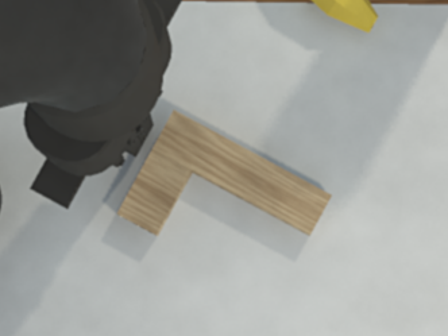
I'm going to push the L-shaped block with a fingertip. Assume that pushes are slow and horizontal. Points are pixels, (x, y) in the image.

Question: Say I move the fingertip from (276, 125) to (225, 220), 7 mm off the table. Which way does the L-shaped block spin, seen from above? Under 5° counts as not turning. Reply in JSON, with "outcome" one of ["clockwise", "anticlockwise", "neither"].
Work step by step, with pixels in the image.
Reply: In the image, it goes mostly down.
The center of mass is at (216, 179).
The push's line passes right of the center of mass.
Pushing down, right of the center of mass, turns it clockwise.
Answer: {"outcome": "clockwise"}
